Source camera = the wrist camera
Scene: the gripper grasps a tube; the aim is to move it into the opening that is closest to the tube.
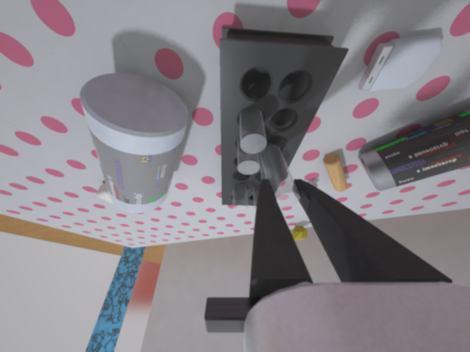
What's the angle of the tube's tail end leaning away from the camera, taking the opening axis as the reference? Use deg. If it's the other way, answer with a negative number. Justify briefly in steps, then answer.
If it were straight, the tube would be seen about 47° from end-on
It's seen about 42° from end-on
Its tail end leans 47 - 42 = 5° nearer to the camera, so its leading end points further from the camera
Answer: -5
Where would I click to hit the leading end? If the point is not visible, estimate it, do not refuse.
(269, 152)
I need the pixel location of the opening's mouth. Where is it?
(274, 144)
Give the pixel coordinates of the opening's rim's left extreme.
(264, 147)
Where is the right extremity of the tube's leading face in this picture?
(278, 149)
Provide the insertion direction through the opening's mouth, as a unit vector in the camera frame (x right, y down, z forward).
[0.00, -0.81, 0.59]
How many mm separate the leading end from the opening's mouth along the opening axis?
8.9 mm
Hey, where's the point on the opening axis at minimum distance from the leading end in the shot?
(276, 151)
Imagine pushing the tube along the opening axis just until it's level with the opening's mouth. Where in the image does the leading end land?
(268, 145)
